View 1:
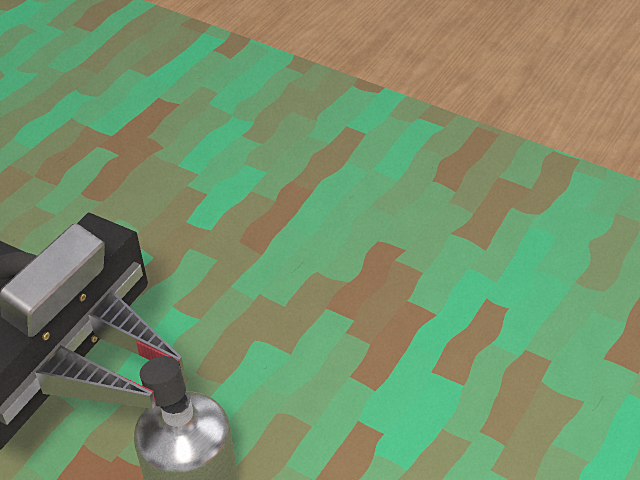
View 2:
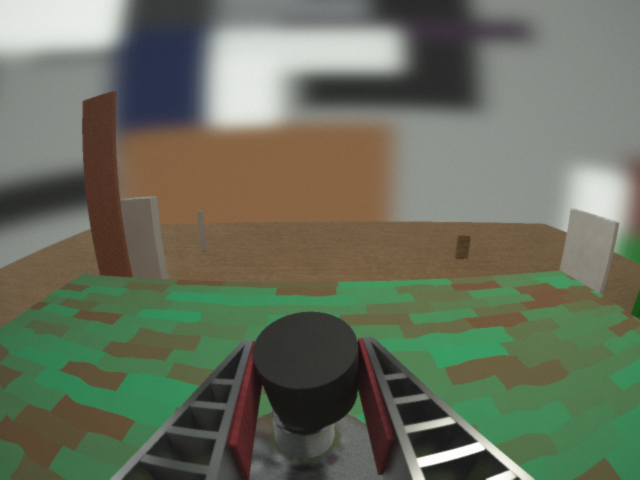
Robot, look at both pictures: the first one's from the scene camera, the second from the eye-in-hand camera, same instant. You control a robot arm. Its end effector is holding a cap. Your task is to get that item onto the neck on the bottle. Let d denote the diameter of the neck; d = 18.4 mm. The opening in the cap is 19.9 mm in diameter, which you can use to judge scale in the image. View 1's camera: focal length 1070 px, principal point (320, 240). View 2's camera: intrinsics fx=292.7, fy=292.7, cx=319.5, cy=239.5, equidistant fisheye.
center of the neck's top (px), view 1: (175, 401)
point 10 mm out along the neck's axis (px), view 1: (173, 391)
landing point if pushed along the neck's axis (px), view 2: (313, 416)
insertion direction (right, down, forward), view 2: [0.01, 0.96, 0.27]
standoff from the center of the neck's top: 11 mm
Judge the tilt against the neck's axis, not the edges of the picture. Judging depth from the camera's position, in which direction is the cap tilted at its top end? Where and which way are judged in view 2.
Toward the camera's position
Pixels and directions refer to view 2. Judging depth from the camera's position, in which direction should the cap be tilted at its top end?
Away from the camera's position
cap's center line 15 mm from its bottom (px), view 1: (160, 374)
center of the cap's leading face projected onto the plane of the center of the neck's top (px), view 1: (169, 403)
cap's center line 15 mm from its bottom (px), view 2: (306, 355)
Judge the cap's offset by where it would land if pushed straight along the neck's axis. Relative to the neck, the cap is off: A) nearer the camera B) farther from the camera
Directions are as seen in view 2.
A
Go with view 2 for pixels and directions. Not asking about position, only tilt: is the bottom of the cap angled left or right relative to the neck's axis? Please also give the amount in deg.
right, 5 degrees
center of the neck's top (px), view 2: (303, 411)
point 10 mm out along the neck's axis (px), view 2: (301, 387)
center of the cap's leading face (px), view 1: (166, 392)
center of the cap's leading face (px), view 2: (313, 390)
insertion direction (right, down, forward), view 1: [0.03, 0.70, 0.72]
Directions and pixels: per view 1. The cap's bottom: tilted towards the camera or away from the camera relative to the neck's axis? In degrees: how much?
towards, 11 degrees
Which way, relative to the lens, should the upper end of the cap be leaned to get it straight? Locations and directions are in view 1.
Toward the lens
